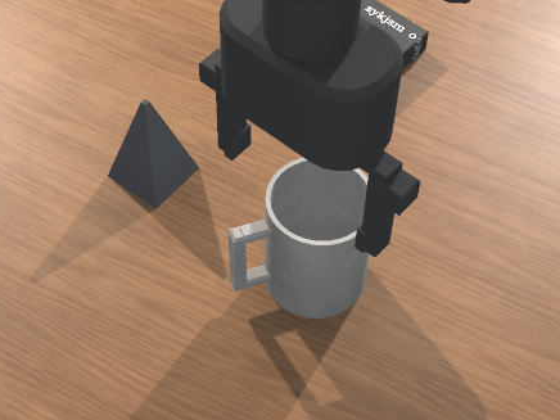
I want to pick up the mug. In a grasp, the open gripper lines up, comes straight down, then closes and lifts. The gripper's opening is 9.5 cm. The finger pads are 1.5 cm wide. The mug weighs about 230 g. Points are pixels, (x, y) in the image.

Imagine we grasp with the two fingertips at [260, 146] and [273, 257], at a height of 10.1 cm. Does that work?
No.
